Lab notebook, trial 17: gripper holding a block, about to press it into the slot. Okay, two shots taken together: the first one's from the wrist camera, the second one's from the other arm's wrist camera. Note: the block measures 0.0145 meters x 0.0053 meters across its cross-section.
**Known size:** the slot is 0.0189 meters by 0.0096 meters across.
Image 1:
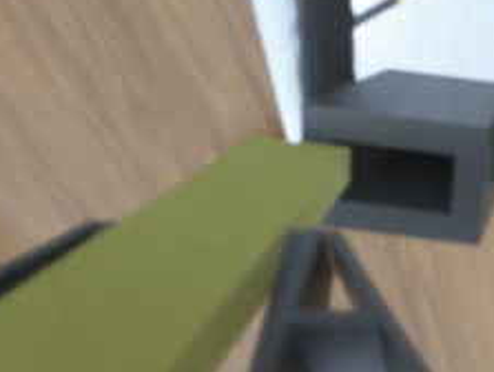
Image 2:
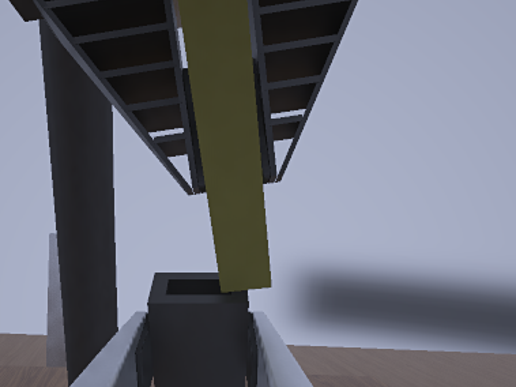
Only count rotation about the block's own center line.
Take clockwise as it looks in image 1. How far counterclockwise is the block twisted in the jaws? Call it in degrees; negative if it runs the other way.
-5
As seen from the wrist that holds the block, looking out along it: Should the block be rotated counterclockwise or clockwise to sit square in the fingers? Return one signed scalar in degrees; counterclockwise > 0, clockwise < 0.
+5
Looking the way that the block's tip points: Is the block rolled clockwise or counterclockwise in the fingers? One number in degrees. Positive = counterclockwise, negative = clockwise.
-5
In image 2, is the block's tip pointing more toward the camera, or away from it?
away
